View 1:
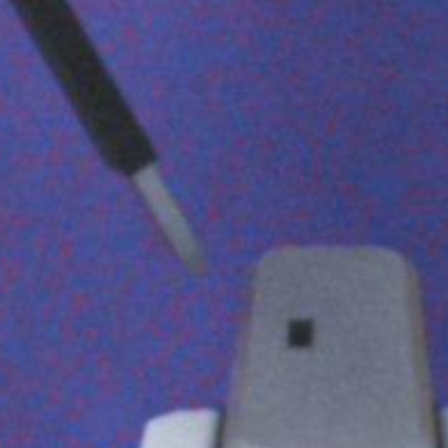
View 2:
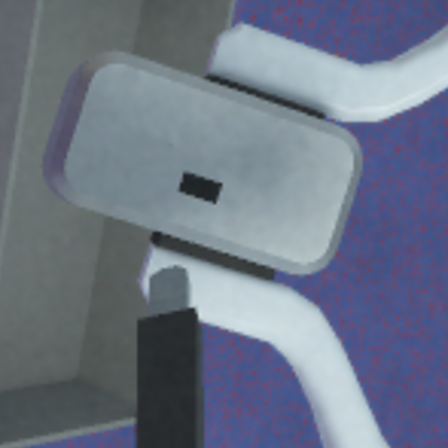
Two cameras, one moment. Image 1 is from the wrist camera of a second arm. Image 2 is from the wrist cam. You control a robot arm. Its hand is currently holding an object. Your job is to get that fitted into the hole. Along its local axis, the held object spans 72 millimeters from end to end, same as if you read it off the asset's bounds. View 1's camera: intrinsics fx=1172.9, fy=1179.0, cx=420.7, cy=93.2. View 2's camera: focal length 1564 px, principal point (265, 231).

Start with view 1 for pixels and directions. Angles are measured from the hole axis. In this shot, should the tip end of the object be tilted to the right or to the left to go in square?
It should be tilted to the left.

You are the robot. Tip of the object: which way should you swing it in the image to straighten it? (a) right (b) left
b

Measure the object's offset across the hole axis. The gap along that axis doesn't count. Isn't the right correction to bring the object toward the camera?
Yes

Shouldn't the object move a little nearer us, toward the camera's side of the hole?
Yes

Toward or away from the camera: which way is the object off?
Away from the camera

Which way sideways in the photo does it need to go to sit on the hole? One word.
right

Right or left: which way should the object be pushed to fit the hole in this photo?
It should be pushed to the right.

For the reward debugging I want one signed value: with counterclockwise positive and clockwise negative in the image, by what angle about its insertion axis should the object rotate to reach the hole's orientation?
-33°

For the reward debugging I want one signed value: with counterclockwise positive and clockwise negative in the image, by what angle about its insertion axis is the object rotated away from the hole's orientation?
33°

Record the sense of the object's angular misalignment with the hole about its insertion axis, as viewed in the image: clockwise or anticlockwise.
anticlockwise
